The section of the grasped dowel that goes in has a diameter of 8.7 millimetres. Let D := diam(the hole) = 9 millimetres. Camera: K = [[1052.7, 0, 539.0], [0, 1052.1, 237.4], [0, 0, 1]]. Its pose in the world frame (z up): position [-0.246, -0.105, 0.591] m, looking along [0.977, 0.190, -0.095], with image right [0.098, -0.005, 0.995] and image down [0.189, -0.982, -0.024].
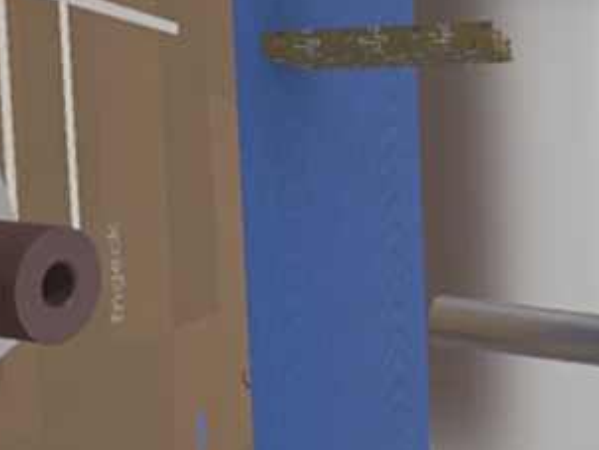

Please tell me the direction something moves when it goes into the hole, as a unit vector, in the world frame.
[0.16, 0.14, -0.98]
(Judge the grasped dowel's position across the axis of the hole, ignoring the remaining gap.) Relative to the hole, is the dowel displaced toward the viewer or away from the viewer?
Toward the viewer
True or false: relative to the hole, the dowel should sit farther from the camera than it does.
True
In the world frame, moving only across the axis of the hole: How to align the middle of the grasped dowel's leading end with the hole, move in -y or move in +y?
-y
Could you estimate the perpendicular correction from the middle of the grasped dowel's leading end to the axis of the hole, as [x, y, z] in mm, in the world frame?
[2.4, -1.7, 0.2]
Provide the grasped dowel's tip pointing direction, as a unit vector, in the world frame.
[0.17, 0.15, -0.97]
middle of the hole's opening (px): (60, 285)
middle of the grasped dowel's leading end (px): (437, 320)
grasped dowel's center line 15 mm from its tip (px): (519, 330)
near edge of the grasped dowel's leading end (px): (428, 318)
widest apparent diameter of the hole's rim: 46 px
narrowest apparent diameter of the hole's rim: 32 px
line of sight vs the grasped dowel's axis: 68°
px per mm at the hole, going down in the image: 5.1
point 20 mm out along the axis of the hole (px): (146, 295)
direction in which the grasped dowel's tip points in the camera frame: [-0.95, -0.09, 0.29]
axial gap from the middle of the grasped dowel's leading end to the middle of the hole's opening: 80.8 mm
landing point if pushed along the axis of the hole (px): (53, 275)
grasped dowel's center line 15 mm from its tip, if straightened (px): (519, 329)
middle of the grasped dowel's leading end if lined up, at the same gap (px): (441, 331)
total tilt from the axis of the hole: 1°
